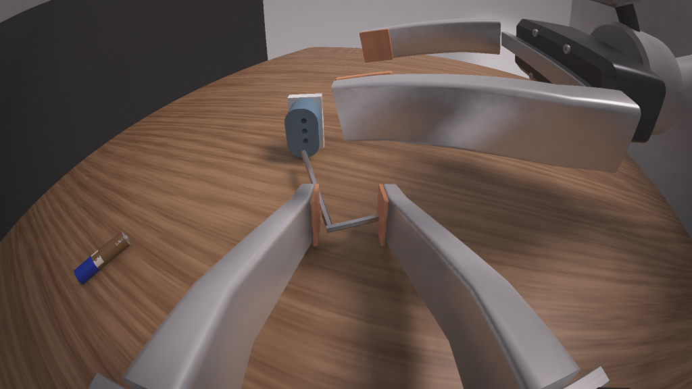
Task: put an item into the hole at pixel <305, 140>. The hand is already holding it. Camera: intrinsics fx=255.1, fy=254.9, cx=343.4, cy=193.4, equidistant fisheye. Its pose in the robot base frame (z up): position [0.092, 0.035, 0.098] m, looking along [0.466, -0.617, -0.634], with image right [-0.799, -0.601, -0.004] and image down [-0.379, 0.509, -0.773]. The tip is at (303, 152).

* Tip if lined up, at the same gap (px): (303, 147)

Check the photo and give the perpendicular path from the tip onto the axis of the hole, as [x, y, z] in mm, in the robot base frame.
[-0.3, -0.2, 3.4]
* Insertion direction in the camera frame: [0.00, -0.63, 0.77]

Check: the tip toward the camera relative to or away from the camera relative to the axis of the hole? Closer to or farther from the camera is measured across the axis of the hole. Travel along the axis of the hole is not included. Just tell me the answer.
Away

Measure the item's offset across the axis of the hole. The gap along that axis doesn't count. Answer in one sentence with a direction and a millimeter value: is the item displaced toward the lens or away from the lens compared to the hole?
It is displaced 3 mm away from the lens.
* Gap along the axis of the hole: 10 mm
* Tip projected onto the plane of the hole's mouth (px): (305, 145)

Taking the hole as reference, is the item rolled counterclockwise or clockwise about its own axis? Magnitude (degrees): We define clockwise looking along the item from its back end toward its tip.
Hard to tell from this view: probably between 25° clockwise and 26° counterclockwise. A closer look or another angle would help.
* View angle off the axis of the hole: 29°

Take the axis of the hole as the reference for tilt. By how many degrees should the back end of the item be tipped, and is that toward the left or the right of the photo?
17°, toward the left.

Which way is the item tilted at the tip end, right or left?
Left
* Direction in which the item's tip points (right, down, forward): [-0.29, -0.63, 0.72]
